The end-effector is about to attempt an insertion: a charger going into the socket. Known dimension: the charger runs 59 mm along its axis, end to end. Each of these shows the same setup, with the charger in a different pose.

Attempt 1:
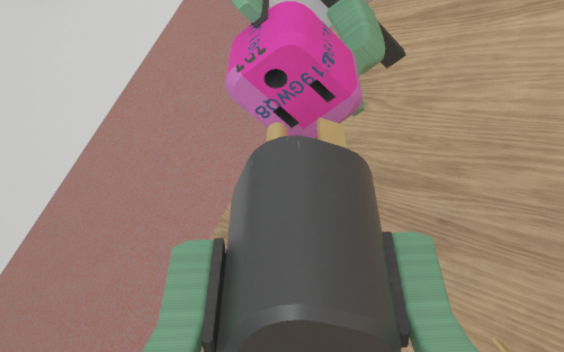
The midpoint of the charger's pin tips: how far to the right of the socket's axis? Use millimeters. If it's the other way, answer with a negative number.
2.0
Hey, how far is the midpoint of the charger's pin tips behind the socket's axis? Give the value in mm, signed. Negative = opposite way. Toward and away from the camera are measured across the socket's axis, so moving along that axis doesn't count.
2.2
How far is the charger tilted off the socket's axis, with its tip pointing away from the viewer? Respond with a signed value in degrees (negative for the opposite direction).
0.0
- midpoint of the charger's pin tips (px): [300, 135]
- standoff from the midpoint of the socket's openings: 15.1 mm

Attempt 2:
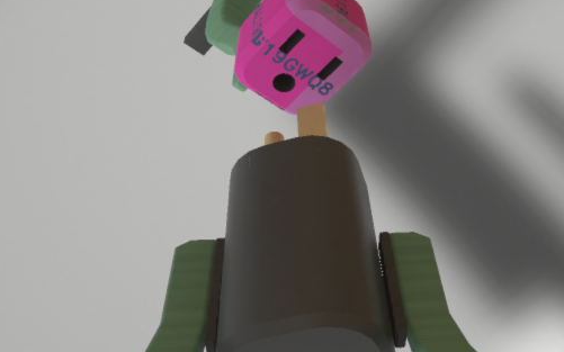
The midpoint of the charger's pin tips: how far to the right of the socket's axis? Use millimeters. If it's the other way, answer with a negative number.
-0.6
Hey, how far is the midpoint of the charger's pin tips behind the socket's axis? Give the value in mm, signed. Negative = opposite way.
6.1
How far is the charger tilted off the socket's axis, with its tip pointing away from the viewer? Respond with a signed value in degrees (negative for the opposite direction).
-2.4
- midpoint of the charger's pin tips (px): [297, 131]
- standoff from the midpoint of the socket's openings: 18.5 mm

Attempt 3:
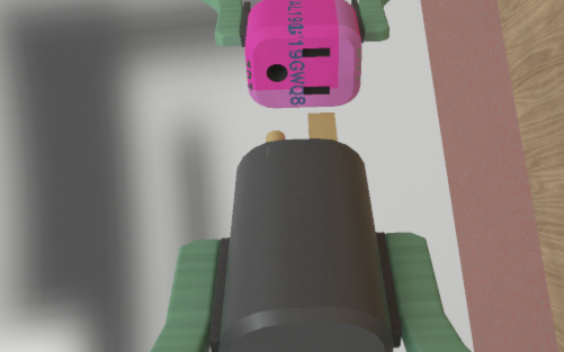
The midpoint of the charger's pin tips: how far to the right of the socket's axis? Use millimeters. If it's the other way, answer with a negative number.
0.0
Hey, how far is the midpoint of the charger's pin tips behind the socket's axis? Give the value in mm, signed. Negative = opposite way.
0.0
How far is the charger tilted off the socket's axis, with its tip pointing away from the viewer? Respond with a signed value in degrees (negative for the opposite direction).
0.0
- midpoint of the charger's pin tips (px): [300, 135]
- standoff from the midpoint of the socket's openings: 28.0 mm

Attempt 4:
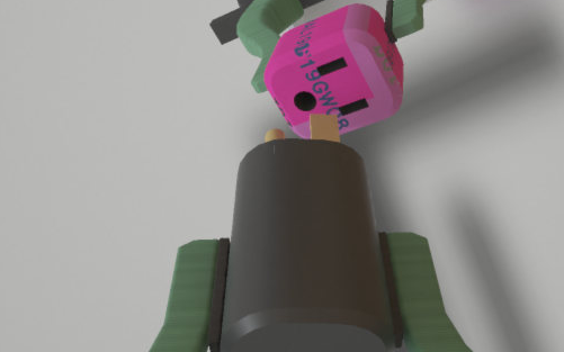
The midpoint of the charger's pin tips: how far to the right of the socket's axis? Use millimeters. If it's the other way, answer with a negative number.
-3.2
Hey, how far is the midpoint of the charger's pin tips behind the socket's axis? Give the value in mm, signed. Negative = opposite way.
5.0
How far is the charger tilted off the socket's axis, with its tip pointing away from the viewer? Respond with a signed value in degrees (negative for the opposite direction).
-2.8
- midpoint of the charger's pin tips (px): [299, 135]
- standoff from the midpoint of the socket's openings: 13.9 mm

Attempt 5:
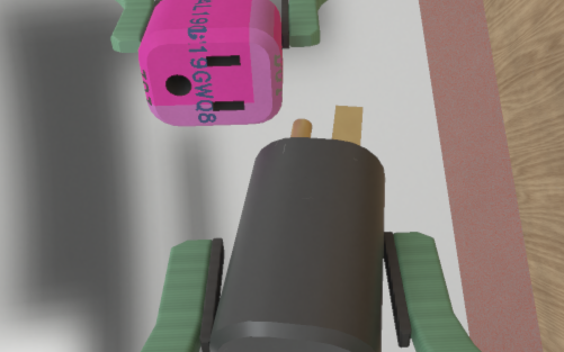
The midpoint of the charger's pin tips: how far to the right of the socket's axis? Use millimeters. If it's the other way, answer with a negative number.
29.4
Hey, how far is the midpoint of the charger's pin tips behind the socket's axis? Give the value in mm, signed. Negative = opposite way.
7.7
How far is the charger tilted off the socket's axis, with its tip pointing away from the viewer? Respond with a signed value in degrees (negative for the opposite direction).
-6.2
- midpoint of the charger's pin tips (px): [327, 125]
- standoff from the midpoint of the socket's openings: 3.9 mm

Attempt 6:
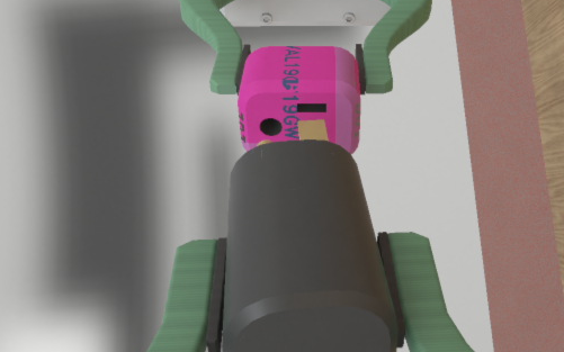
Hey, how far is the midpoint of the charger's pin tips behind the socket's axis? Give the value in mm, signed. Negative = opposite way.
-4.9
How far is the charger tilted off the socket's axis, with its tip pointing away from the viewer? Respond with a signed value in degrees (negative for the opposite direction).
5.0
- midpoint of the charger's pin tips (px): [290, 145]
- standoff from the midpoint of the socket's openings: 13.3 mm

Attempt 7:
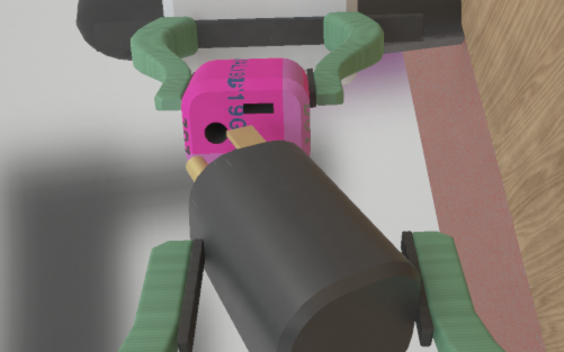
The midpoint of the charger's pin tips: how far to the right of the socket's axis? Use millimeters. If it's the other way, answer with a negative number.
-3.6
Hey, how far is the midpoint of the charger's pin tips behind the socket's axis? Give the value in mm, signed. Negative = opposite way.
2.6
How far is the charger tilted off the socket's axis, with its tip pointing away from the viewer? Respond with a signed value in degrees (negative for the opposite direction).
-1.7
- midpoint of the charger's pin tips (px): [218, 157]
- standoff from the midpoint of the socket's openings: 10.7 mm

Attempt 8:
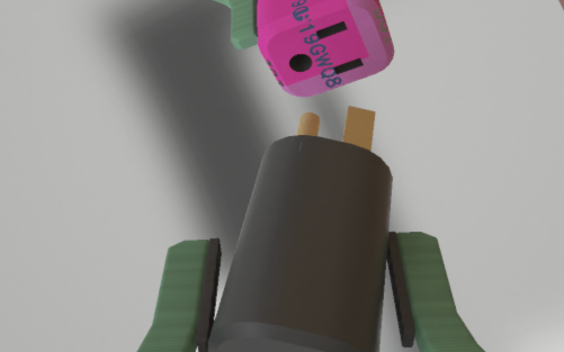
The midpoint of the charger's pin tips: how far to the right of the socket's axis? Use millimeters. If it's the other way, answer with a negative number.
0.8
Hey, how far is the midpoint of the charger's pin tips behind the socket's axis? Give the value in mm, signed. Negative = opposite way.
4.6
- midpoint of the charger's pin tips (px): [335, 123]
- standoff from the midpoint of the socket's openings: 20.9 mm
